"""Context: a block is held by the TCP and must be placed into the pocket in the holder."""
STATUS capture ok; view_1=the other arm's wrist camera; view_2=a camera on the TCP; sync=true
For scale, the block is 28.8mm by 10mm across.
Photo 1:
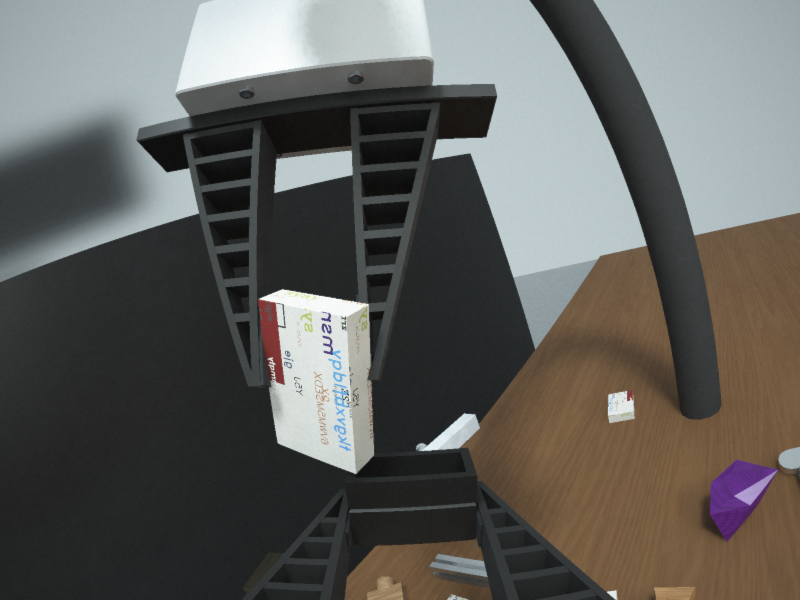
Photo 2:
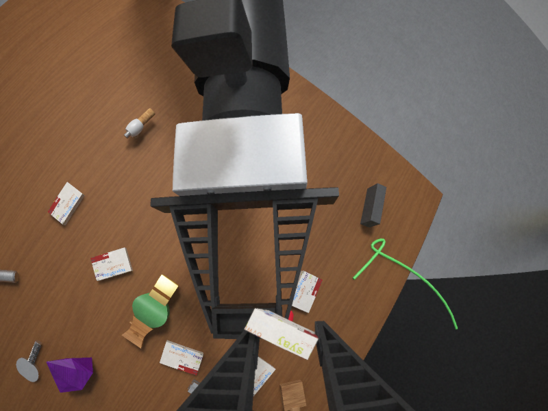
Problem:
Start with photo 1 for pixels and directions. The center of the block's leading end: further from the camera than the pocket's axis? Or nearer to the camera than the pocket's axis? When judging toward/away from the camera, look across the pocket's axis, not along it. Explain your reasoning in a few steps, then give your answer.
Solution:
Photo 1: leading end at (324, 450), pocket at (410, 465)
Photo 2: leading end at (288, 329), pocket at (243, 324)
Let g be the gap along the axis, d the offset away from photo 1's camera, and s the offset to the right in photo 1
s ≈ -25.0 mm
In photo 1 it looks 5.5 mm out along the axis: 0.88 g + 0.48 d + 0.05 s = 5.5
In photo 2 it looks 21.7 mm across the axis (right is positive): 0.71 d - 0.71 s = 21.7
Solving: g = 4.6 mm, d = 5.6 mm
Final answer: Further

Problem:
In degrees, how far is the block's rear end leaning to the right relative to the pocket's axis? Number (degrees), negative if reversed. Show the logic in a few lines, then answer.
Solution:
Leading end at (324, 450)
30 mm back along its center line: (315, 360)
If it were straight, that would be at (313, 354)
The difference has a component of 3.1 px to the right
At about 3.59 px/mm, that's 3.1 / 3.59 = 0.9 mm
Its rear end leans asin(0.9 / 30) = 2° that way, so its leading end points to the left
Final answer: +2

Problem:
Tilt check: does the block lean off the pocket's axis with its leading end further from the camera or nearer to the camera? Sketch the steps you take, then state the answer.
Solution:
If it were straight, the block would be seen about 64° from end-on
It's seen about 53° from end-on
Its rear end leans 64 - 53 = 11° nearer to the camera, so its leading end points further from the camera
Final answer: Further

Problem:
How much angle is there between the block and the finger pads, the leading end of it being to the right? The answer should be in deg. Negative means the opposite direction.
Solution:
-4

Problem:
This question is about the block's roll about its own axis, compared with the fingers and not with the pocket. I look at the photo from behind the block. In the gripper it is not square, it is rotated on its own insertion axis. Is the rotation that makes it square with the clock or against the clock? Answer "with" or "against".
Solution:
against

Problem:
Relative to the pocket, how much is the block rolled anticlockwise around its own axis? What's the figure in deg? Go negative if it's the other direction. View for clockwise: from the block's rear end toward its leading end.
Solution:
-28

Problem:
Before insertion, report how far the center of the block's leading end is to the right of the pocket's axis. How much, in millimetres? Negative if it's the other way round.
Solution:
-25.0

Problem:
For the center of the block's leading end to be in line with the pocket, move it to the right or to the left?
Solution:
Right
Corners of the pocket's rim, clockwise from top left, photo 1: (359, 457), (460, 452), (466, 471), (355, 477)
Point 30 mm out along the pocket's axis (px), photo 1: (405, 368)
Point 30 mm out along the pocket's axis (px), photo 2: (234, 336)
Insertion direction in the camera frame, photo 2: [0.04, 0.17, 0.99]
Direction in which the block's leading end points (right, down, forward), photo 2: [0.10, 0.34, 0.94]
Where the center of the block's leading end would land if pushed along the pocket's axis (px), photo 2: (288, 327)
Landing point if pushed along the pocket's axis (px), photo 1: (326, 463)

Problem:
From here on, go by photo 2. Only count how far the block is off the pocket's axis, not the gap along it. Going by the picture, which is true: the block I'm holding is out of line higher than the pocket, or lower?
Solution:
lower

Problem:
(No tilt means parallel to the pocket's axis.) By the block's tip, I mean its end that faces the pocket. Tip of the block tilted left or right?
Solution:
Right

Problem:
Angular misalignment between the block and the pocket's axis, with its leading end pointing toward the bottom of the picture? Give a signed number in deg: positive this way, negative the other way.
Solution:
+10

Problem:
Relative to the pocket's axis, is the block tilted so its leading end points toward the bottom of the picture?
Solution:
Yes
